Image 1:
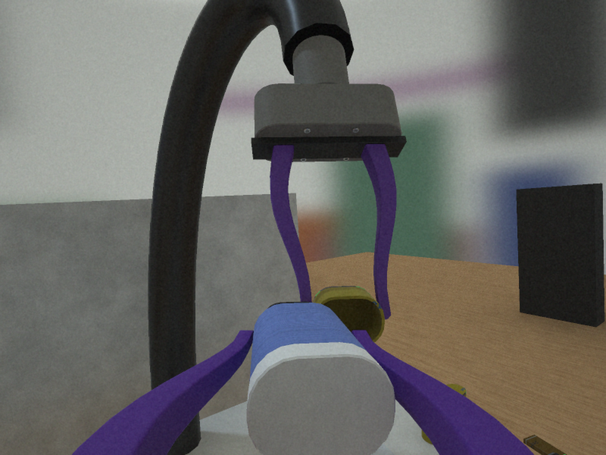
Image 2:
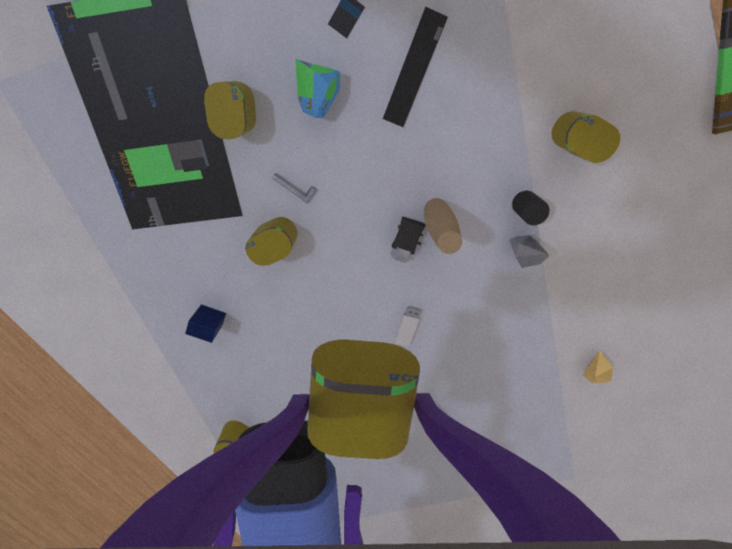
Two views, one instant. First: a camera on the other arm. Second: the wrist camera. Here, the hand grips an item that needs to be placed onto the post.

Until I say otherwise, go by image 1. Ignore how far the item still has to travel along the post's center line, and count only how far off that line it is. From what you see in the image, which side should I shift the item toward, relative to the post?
The left
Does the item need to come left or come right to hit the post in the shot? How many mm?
Left, 32 mm
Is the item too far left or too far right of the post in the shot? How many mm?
Right, 32 mm
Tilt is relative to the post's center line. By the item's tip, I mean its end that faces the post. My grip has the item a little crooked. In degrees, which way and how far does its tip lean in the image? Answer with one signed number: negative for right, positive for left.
7°
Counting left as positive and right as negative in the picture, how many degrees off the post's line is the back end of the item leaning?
-7°
